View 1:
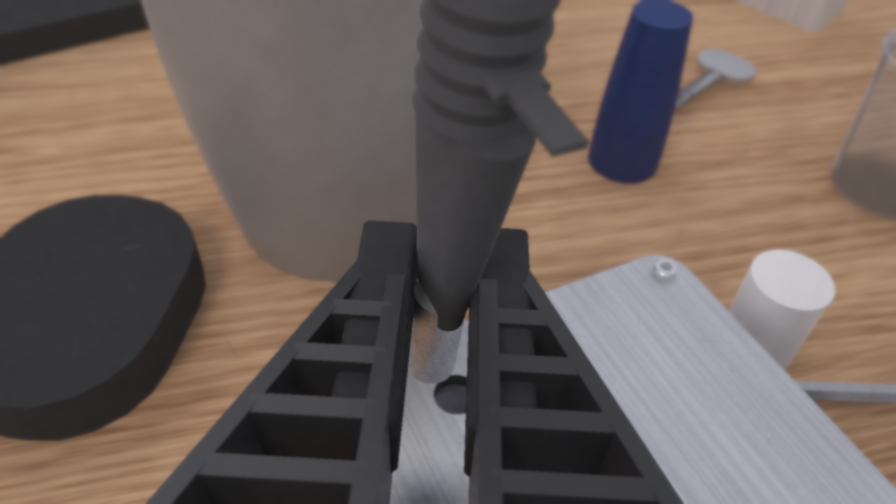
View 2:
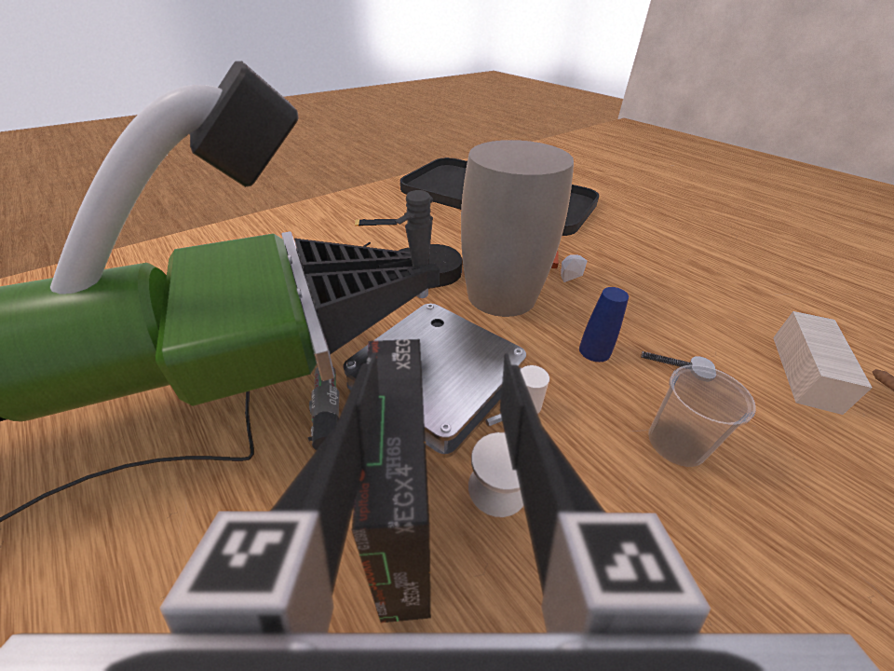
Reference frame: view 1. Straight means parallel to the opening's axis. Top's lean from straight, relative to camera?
2° toward the camera.
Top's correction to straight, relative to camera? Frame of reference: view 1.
2° away from the camera.
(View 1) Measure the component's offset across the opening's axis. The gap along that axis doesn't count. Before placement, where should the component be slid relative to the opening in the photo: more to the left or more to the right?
It should be slid more to the right.
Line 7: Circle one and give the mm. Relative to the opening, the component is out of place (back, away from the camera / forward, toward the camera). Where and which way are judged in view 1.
Forward, toward the camera, 8.6 mm
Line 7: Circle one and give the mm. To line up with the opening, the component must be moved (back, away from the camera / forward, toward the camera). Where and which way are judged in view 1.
Back, away from the camera, 8.6 mm
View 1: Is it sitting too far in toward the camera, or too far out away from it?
Too far in toward the camera
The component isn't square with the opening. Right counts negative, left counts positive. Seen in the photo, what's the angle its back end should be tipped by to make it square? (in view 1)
4°
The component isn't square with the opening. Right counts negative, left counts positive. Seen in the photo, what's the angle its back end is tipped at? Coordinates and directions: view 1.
-4°
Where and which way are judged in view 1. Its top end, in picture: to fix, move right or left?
left
